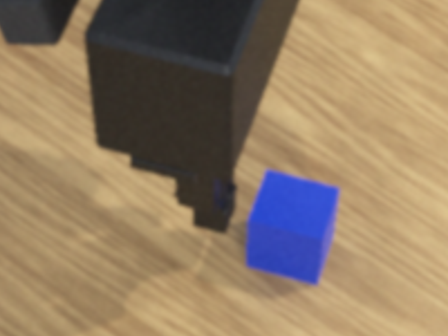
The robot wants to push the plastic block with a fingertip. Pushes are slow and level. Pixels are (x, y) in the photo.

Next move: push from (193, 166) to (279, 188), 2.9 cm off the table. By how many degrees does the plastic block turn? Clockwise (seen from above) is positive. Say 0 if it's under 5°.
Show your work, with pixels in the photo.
In the photo, it goes mostly right.
The center of mass is at (292, 227). Projected to the push's height, it's at (293, 214).
The push's line passes above the center of mass.
Pushing right, above the center of mass, turns it clockwise.
Answer: 12
